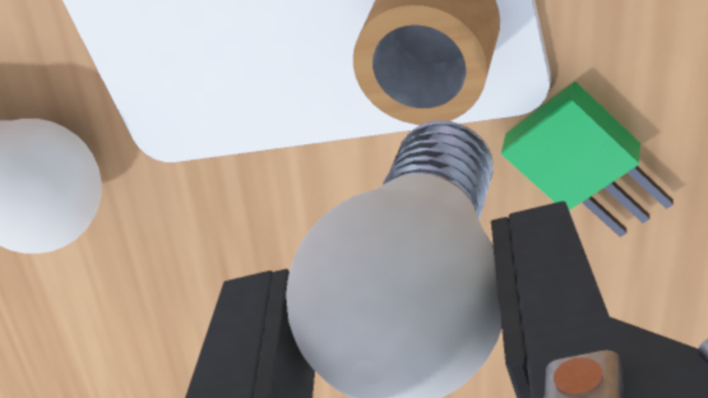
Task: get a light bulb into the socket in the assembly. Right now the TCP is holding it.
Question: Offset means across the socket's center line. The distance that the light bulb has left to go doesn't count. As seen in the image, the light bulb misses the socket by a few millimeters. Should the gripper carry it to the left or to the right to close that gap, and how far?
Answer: To the left, 8 mm
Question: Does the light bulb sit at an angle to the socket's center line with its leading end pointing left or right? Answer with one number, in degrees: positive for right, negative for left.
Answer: 2
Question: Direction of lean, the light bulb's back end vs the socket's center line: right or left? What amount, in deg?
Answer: left, 2°
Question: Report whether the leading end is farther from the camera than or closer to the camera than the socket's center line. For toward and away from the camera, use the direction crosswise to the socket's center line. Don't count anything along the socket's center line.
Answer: farther
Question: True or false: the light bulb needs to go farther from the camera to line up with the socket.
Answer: False
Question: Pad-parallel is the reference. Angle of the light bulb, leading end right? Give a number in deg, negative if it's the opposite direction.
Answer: 13
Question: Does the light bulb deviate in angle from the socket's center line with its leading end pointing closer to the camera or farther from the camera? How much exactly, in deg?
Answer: farther, 1°
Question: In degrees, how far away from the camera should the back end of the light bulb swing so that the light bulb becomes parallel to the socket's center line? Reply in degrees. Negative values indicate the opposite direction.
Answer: 1
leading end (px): [446, 160]
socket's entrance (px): [418, 68]
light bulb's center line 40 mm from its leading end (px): [375, 353]
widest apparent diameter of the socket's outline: 95 px
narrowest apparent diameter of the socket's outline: 82 px
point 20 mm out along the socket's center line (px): [391, 142]
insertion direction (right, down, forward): [0.25, -0.66, 0.71]
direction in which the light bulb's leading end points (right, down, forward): [0.28, -0.63, 0.73]
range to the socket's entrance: 16.2 cm
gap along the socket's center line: 18 mm
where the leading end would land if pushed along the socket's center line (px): [466, 93]
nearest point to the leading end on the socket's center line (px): [394, 133]
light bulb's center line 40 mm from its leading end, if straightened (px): [386, 363]
